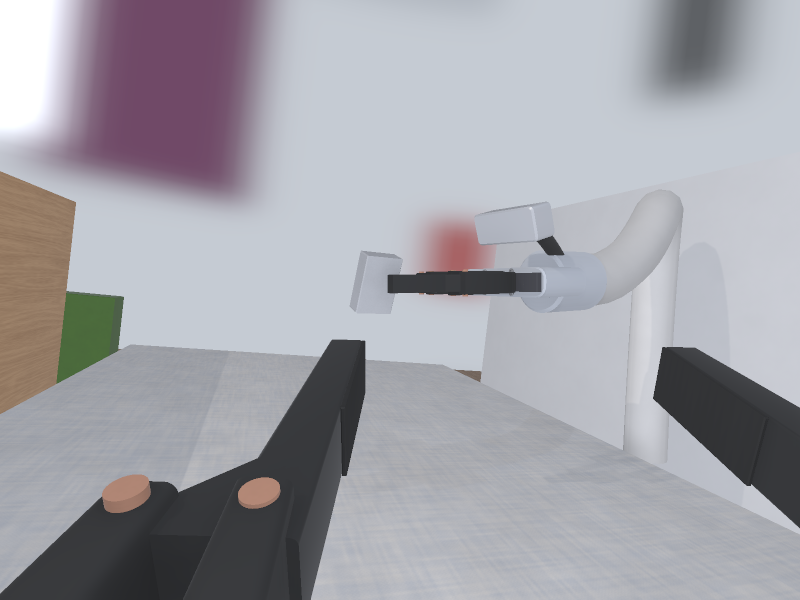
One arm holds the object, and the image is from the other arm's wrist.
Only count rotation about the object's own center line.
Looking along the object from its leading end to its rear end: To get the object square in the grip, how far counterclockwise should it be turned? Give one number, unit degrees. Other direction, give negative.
19.2
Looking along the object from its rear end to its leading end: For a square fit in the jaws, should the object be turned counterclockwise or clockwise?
Clockwise
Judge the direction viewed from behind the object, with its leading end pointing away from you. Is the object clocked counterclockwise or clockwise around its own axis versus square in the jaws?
Counterclockwise
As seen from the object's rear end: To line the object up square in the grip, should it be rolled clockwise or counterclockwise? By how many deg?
19.2 degrees clockwise
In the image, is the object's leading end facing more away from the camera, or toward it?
Toward
